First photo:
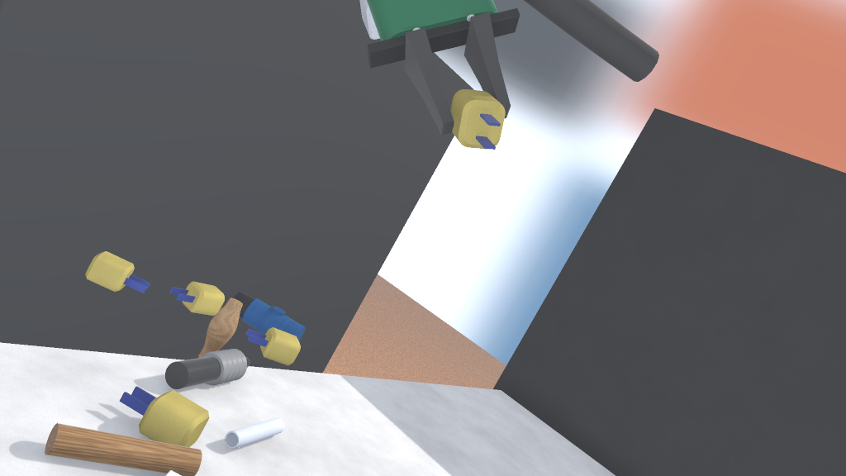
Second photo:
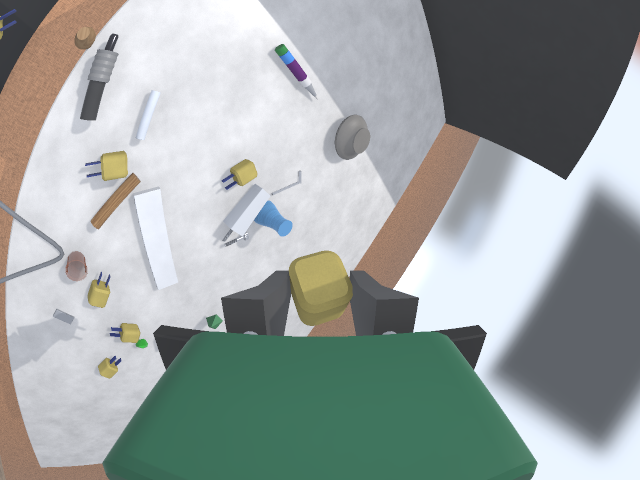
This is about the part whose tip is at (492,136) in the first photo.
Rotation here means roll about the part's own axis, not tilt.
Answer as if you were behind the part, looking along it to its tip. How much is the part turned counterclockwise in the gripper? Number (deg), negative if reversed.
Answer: 19
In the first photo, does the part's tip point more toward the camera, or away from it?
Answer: Toward
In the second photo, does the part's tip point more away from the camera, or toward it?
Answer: Away
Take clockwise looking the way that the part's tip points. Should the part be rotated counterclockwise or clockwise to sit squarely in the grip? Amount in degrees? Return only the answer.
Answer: Clockwise, 19°
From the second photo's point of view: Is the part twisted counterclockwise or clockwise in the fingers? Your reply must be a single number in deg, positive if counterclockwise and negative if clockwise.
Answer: 19
